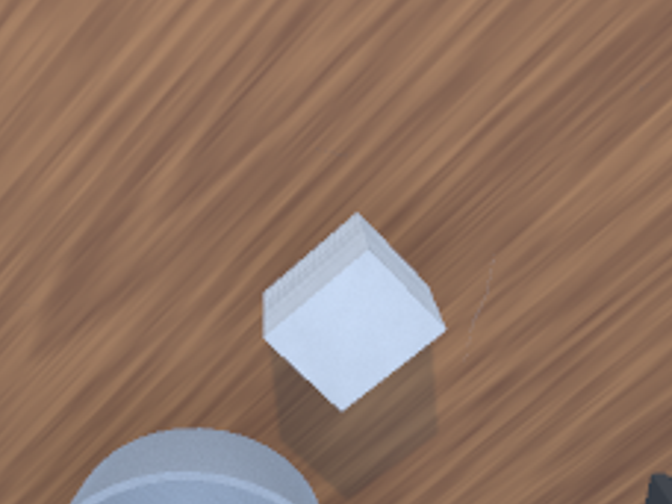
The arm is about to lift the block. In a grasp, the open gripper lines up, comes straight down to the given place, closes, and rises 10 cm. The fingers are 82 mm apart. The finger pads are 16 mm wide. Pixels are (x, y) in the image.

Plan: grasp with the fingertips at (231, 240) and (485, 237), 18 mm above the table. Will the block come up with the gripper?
No.
